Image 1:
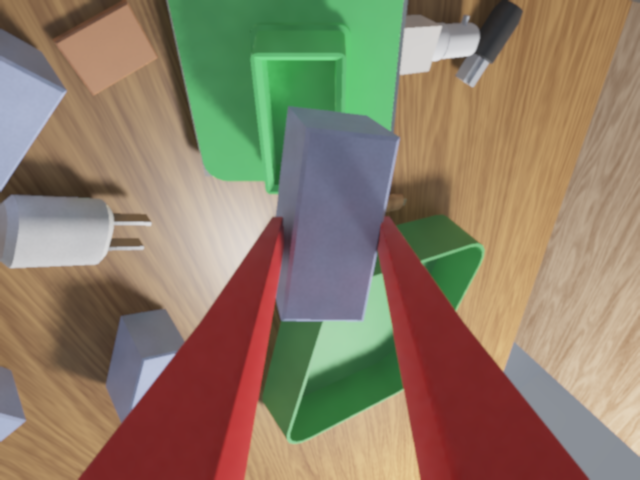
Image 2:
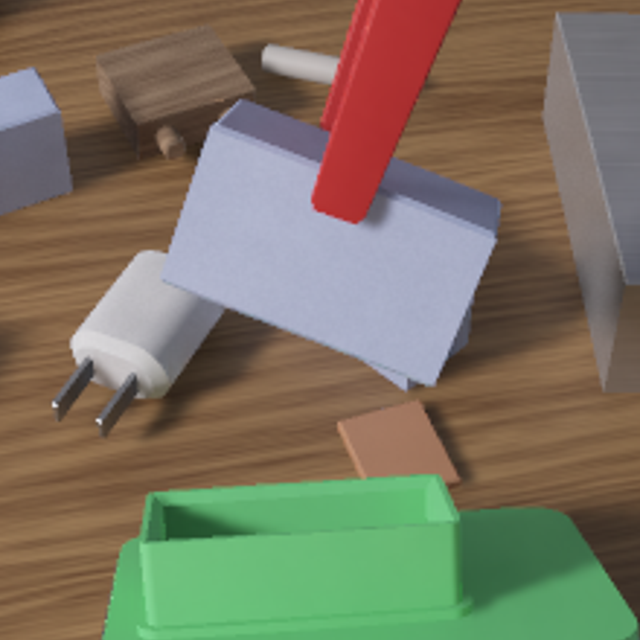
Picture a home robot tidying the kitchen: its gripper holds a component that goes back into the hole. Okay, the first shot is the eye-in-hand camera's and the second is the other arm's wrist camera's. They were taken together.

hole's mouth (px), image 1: (301, 132)
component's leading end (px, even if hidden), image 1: (315, 195)
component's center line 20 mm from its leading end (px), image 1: (329, 219)
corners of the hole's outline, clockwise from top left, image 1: (260, 62), (336, 62), (334, 188), (273, 188)
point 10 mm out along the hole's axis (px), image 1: (300, 148)
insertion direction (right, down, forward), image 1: [0.00, -0.72, 0.69]
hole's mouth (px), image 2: (297, 506)
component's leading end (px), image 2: (305, 313)
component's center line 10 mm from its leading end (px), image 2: (323, 265)
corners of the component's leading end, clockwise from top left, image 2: (192, 247), (437, 343), (427, 385), (164, 283)
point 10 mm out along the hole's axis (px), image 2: (294, 457)
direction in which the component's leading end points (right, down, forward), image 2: [-0.36, 0.82, 0.45]
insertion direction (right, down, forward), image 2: [0.03, 0.95, 0.31]
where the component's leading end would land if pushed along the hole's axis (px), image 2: (316, 515)
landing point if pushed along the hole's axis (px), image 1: (317, 124)
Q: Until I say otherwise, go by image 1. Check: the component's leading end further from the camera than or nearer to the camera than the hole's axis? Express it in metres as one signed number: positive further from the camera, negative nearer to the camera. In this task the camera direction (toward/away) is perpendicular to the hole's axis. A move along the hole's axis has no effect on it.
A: -0.0037
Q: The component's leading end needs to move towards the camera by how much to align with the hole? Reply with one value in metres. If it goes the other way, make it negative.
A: -0.0037
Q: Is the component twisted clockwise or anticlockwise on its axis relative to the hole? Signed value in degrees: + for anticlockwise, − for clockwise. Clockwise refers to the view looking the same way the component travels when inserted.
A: -11
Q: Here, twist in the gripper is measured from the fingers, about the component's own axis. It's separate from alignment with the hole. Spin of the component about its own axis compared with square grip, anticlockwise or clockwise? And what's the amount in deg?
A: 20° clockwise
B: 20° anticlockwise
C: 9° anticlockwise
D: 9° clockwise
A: D
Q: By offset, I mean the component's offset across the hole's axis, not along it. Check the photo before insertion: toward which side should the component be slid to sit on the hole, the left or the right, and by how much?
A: The left, 5.4 mm
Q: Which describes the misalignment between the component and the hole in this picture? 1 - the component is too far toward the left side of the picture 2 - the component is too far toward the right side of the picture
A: 2
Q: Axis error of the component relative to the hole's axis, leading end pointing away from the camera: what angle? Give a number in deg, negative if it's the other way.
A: +23
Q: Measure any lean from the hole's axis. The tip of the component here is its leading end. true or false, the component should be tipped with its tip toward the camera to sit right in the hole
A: true
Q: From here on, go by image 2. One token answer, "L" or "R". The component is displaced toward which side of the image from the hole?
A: R
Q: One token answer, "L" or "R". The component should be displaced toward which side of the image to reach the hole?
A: L
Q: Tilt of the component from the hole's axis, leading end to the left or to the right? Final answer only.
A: left
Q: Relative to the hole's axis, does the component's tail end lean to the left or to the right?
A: right
